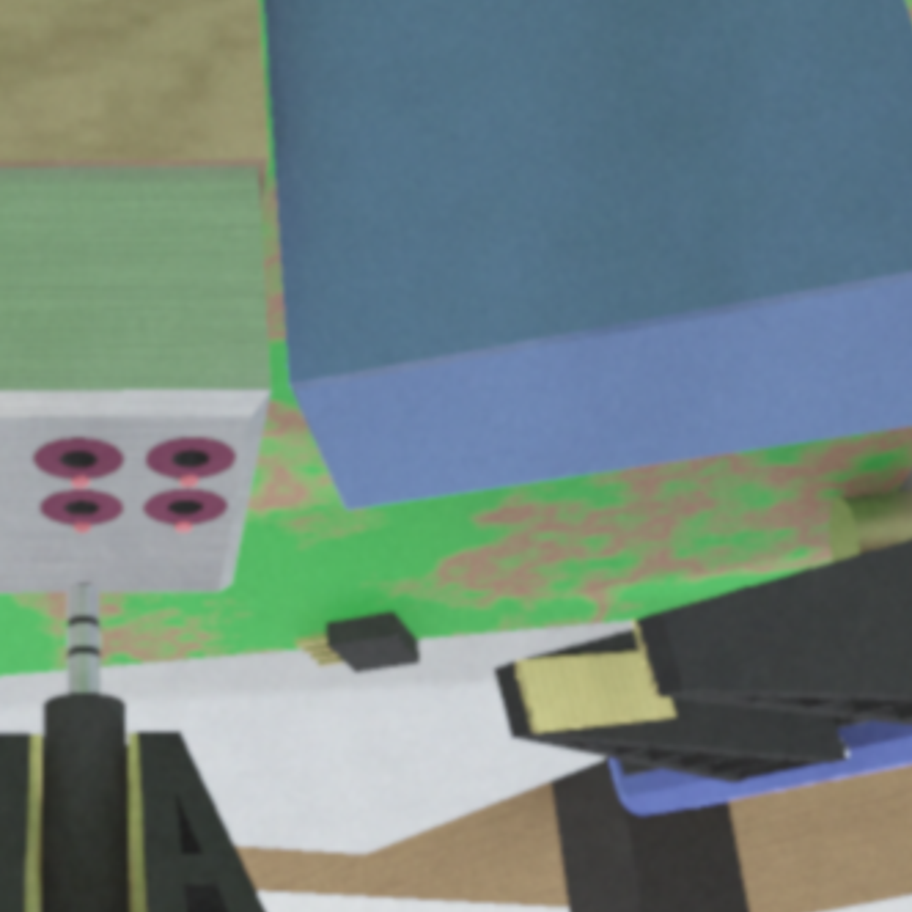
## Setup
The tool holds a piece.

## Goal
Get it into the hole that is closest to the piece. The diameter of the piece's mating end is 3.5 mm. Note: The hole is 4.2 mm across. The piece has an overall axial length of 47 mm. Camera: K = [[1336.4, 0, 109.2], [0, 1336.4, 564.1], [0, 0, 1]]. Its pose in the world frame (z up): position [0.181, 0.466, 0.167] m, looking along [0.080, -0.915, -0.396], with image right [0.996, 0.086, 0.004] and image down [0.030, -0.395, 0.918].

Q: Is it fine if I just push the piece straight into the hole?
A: No. Move the piece 0.0008 m to the far side. Then guide it straight in.
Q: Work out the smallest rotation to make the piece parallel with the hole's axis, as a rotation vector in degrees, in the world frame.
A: [2, -1, 0]
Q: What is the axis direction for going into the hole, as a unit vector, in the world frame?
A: [0.00, 0.00, -1.00]
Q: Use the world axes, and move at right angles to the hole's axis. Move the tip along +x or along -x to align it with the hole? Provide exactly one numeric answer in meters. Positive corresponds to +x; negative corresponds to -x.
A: -0.0002
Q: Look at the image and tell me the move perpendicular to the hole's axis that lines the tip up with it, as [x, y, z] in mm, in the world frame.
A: [-0.2, -0.8, 0.0]
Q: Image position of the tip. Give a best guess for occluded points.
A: [83, 586]
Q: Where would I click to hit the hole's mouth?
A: [81, 507]
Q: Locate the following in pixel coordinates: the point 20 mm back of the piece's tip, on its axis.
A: [84, 760]
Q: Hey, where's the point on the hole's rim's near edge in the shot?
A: [81, 499]
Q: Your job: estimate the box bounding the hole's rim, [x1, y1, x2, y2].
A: [63, 499, 99, 515]
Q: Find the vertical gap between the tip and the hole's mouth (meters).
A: 0.0101 m
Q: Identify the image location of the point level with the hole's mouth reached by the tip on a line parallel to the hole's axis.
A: [83, 504]
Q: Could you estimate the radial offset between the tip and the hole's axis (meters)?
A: 0.0008 m
